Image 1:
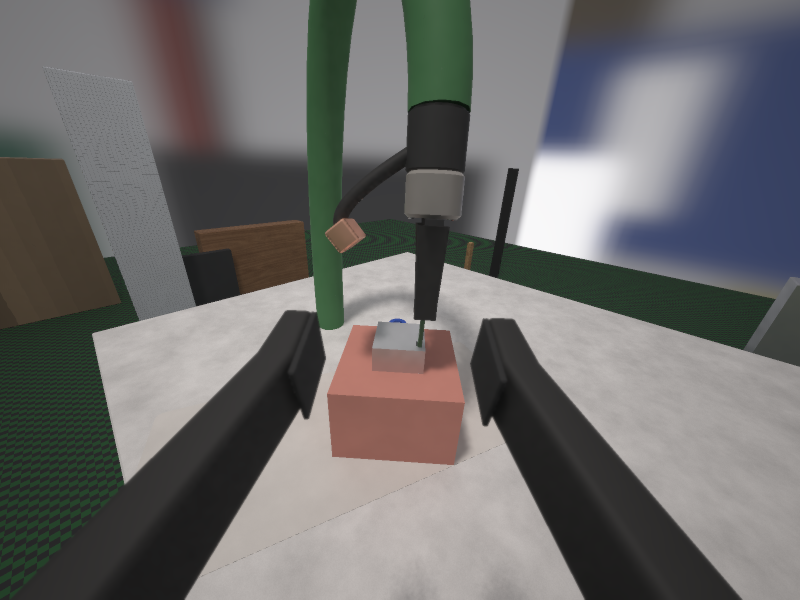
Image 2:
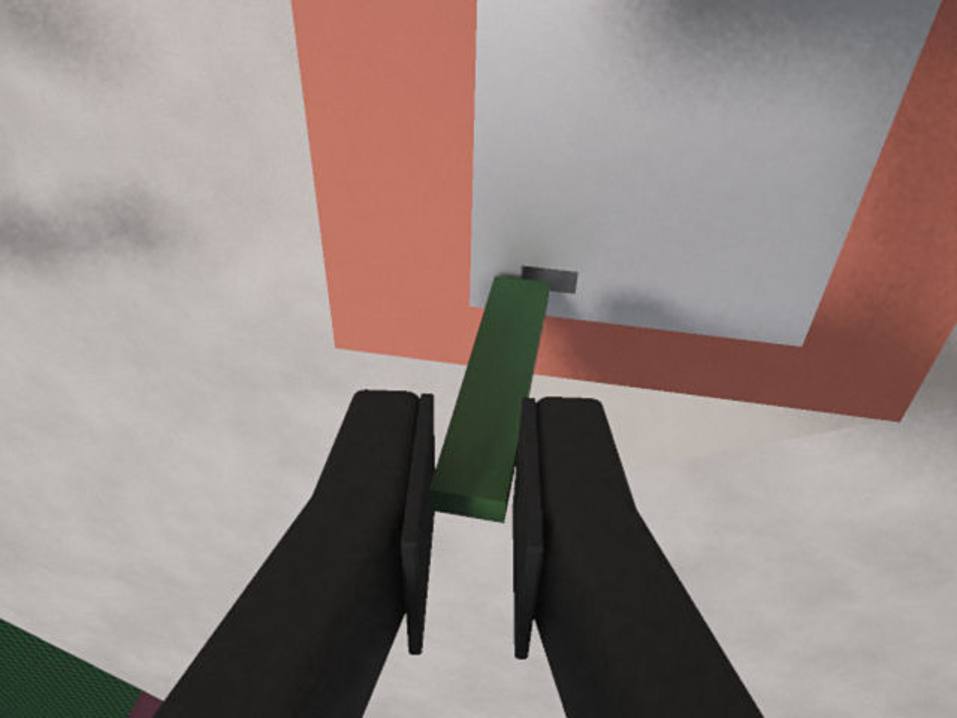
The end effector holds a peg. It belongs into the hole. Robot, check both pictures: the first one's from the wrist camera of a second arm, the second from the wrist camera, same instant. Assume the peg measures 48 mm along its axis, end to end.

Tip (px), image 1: (419, 344)
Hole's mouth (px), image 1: (418, 343)
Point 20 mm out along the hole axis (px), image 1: (419, 328)
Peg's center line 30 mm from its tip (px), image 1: (422, 321)
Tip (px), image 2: (521, 289)
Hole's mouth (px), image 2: (548, 279)
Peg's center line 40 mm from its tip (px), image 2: (478, 459)
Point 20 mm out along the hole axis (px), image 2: (536, 349)
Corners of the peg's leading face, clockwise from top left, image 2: (494, 275), (549, 282), (547, 303), (493, 296)
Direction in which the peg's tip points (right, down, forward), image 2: [0.19, -0.64, 0.74]
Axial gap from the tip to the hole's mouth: 1.8 mm
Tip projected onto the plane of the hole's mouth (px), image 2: (522, 284)
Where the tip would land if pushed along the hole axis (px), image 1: (419, 346)
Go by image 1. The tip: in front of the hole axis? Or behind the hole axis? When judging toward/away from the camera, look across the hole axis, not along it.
In front
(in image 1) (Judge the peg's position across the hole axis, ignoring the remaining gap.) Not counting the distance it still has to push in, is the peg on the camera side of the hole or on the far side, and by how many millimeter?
On the camera side, 4.4 mm.
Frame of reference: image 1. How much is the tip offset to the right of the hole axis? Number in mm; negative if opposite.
+1.8
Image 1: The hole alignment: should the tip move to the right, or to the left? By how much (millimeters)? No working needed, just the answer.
Left, 1.8 mm
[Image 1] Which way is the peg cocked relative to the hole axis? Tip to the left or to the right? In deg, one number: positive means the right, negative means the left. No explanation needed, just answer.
-1.9
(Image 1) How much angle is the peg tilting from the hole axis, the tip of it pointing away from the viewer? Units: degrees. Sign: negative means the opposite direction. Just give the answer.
+1.0
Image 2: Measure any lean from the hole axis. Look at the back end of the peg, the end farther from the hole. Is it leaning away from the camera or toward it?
Away
